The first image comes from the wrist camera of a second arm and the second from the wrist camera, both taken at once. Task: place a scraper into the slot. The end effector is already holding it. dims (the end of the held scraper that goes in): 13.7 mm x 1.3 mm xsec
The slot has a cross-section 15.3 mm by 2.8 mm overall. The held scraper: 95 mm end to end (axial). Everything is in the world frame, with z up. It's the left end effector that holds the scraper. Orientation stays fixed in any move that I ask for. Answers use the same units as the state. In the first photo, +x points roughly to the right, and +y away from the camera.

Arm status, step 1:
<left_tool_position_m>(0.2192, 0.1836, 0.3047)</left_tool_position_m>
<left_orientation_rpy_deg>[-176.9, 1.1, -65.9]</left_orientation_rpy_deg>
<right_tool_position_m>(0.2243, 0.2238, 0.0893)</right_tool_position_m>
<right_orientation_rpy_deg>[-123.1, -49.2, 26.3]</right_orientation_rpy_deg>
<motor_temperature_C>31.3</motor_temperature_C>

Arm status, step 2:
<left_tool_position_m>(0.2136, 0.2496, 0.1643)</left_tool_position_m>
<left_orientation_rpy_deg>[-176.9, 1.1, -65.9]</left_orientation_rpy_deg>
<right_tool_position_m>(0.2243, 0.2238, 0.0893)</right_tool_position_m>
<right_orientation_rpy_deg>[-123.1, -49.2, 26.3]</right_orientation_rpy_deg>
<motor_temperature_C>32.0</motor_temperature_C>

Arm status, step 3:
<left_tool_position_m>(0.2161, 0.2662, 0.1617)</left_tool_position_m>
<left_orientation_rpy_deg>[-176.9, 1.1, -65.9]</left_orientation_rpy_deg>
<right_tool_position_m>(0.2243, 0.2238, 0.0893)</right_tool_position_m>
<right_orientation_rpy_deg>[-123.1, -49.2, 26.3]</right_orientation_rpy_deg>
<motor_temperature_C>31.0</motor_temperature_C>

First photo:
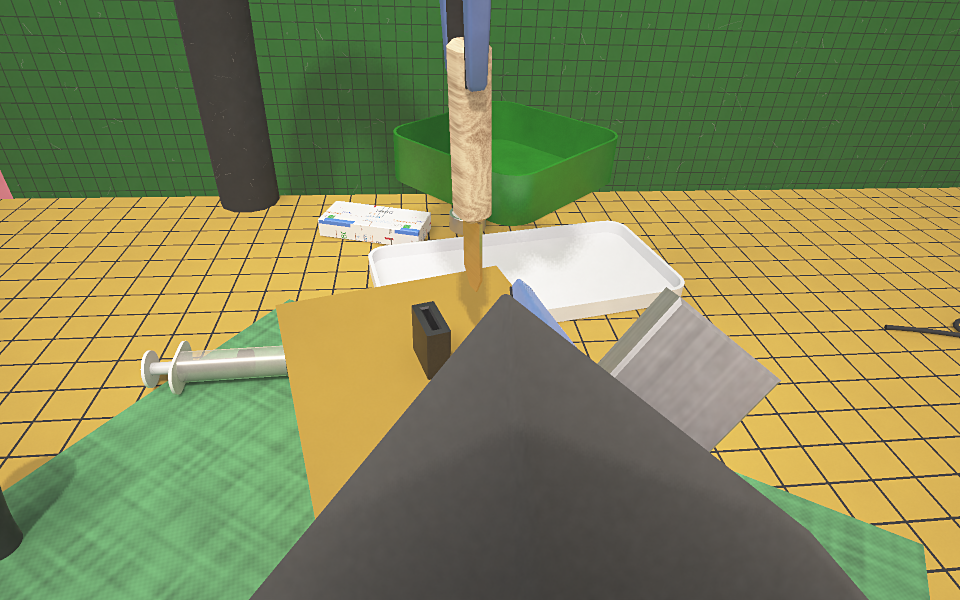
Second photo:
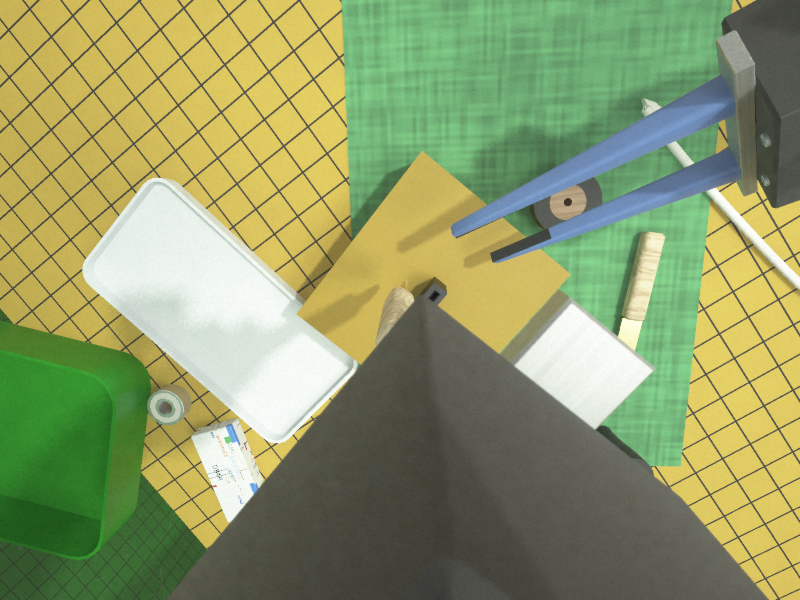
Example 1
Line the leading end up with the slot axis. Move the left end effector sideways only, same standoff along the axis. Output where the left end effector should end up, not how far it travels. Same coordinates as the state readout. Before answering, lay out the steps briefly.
Now at (0.2161, 0.2662, 0.1617)
Move by (-0.0169, -0.0089, 0.0000)
x: 0.2161 - 0.0169 = 0.1992
y: 0.2662 - 0.0089 = 0.2573
z: 0.1617 + 0.0000 = 0.1617
=> (0.1992, 0.2573, 0.1617)
